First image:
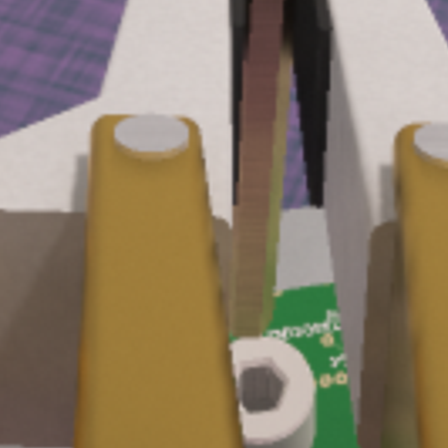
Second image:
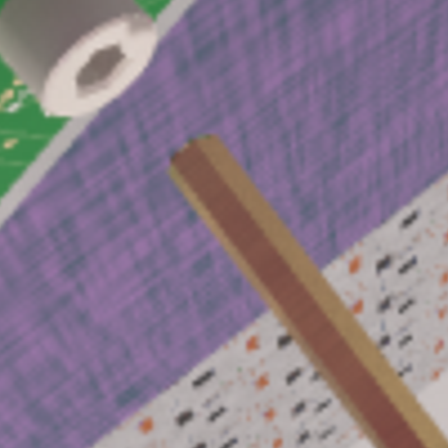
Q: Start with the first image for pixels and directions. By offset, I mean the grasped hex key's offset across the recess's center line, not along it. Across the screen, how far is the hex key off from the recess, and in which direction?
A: 0.9 mm to the left
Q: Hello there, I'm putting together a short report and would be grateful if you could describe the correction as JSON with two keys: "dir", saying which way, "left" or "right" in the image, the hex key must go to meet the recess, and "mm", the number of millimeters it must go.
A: {"dir": "right", "mm": 0.9}
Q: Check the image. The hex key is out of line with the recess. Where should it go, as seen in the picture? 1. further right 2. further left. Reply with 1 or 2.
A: 1
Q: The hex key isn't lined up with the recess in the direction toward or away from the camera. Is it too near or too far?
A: Too far
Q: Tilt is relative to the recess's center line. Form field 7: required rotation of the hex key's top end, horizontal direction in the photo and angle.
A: Left, 5°
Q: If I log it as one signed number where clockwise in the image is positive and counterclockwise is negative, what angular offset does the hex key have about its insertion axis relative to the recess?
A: 8°
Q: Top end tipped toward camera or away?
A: away
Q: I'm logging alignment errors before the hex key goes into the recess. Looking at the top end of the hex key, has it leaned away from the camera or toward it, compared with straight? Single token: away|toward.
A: away
